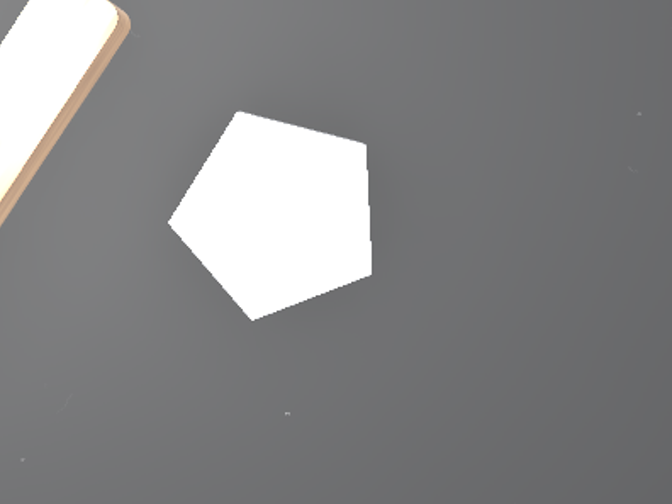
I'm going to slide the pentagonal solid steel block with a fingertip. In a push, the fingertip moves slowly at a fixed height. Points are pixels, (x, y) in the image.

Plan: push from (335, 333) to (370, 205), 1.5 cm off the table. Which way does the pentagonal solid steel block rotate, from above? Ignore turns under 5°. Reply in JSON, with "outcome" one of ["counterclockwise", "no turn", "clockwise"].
{"outcome": "counterclockwise"}
